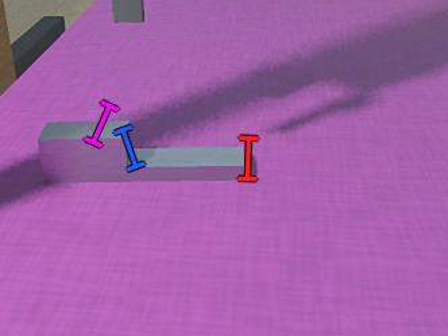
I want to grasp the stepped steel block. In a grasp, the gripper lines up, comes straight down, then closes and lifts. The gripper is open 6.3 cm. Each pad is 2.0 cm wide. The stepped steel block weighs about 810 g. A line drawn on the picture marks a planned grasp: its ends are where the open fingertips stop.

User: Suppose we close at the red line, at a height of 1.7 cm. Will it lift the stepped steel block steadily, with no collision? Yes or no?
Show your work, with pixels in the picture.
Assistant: Open fingertips: (247, 178) and (248, 138)
Way in: clear.
Between the pads: nothing. They close 0.4 cm short of it.
Answer: No
